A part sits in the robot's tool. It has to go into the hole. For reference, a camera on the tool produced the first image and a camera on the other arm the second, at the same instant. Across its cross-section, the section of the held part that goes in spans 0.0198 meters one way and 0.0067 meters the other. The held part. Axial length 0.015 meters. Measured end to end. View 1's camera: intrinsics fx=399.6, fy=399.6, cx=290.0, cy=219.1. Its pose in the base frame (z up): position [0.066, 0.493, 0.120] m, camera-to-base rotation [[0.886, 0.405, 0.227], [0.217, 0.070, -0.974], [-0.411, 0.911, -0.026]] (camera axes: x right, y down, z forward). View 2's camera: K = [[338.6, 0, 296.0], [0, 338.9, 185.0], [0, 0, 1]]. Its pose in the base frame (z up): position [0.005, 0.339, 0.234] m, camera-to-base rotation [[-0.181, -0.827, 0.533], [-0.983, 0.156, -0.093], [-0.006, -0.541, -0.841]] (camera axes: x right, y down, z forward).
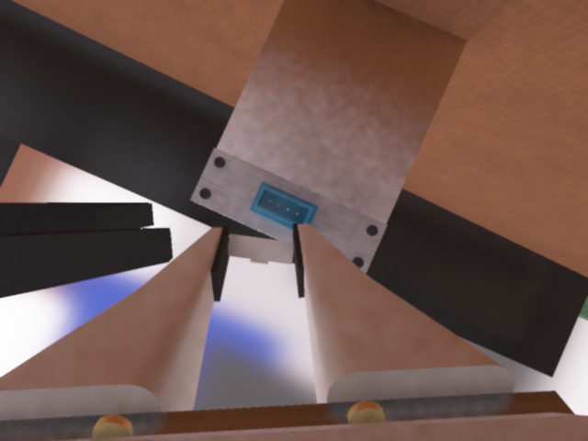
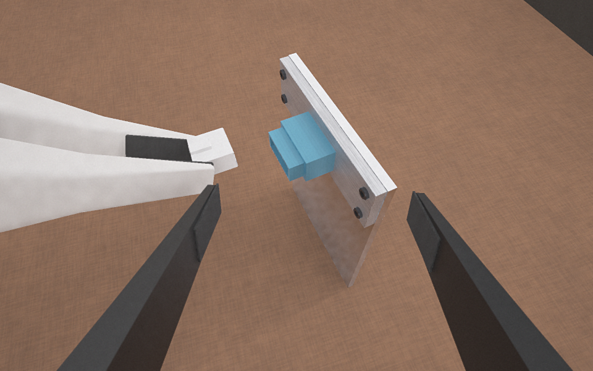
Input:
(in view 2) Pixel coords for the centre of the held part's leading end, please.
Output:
(230, 146)
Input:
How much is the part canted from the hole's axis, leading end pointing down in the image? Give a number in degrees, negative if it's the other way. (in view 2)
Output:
1
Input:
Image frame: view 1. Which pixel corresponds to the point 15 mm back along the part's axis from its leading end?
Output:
(260, 249)
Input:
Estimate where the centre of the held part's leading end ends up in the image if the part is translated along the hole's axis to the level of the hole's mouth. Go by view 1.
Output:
(266, 246)
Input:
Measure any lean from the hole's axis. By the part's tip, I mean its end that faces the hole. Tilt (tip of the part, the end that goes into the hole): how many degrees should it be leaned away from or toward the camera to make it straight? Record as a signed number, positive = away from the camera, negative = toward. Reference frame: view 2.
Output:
3°
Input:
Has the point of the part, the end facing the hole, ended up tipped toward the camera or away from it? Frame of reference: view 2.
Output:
Toward the camera
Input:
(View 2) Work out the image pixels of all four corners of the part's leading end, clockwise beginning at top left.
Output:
(222, 127), (233, 152), (238, 166), (227, 140)
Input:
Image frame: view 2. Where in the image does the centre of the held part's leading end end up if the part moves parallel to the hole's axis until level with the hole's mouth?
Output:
(276, 129)
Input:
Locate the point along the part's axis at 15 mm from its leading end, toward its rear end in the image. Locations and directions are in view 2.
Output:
(193, 158)
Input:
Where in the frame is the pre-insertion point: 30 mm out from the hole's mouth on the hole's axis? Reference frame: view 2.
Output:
(215, 180)
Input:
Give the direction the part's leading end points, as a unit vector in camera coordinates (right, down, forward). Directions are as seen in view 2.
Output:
[0.92, -0.34, 0.18]
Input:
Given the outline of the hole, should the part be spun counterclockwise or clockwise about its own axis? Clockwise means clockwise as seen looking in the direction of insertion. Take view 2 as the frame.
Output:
Clockwise
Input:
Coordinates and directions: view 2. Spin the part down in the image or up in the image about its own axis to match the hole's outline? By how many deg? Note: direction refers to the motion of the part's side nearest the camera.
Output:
Down, 17°
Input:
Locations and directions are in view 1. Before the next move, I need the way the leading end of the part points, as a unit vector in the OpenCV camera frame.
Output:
[-0.04, 0.04, 1.00]
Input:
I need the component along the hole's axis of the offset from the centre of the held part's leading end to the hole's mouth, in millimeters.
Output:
20.0 mm
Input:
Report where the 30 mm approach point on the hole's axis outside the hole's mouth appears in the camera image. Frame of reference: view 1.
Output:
(280, 201)
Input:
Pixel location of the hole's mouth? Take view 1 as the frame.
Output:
(283, 207)
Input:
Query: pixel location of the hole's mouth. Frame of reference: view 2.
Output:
(278, 156)
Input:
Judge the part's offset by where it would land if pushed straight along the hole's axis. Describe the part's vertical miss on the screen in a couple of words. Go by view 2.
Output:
Too far up
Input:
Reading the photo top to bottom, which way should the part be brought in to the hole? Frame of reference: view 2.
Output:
Toward the bottom
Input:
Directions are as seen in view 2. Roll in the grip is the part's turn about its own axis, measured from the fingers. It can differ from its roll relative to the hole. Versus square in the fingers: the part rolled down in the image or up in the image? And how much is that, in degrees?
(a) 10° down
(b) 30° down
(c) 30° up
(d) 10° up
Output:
a
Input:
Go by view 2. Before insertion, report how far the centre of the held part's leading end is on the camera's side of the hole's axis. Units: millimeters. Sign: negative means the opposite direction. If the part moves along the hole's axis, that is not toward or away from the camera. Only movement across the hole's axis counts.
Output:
13.6
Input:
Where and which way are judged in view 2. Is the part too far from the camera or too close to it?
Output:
Too close to the camera, by 13.6 mm.
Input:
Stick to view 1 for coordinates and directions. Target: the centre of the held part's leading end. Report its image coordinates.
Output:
(262, 247)
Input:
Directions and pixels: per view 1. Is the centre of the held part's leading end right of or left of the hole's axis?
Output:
Left
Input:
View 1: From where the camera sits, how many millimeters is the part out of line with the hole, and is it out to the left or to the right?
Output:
6.9 mm, to the left
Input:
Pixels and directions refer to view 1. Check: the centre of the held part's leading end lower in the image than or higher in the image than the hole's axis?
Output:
Lower
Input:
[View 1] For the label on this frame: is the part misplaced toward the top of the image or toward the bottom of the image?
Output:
Bottom
